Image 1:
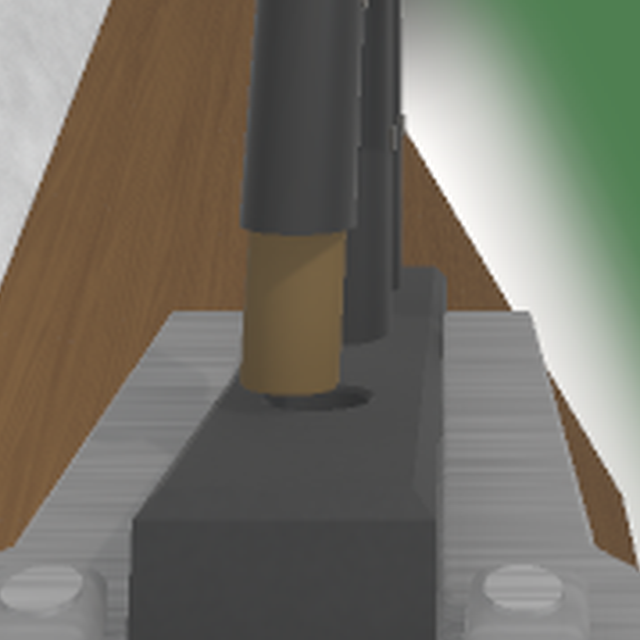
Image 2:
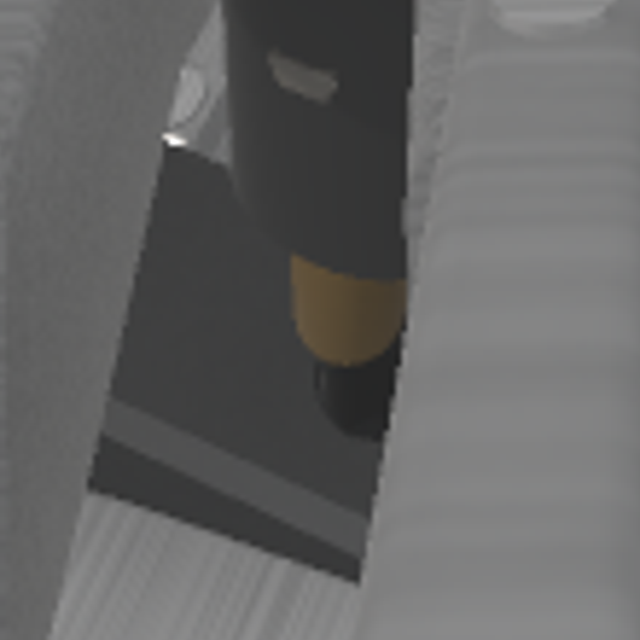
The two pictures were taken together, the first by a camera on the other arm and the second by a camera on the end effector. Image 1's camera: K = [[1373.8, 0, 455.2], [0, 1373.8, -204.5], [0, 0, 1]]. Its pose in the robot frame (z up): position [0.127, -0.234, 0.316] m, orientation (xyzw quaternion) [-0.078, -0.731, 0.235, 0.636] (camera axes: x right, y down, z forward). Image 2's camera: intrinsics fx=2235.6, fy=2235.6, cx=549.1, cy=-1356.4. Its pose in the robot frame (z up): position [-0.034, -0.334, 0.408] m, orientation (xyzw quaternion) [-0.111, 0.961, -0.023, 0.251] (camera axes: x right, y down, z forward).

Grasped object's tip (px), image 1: [289, 384]
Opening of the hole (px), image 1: [318, 396]
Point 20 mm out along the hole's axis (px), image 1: [323, 119]
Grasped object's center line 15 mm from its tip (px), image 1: [301, 169]
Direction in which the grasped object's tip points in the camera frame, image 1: [-0.03, 0.98, -0.20]
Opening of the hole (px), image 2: [381, 369]
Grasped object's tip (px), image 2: [350, 306]
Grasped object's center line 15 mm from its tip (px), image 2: [343, 157]
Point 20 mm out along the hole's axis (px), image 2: [372, 156]
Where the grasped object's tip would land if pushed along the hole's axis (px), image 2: [351, 321]
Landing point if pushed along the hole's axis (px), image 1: [288, 406]
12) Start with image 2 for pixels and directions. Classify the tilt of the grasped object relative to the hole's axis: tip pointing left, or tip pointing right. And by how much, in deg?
0°
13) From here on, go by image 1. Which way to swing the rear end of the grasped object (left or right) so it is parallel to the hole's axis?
Left
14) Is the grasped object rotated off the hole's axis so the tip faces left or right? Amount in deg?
2° left
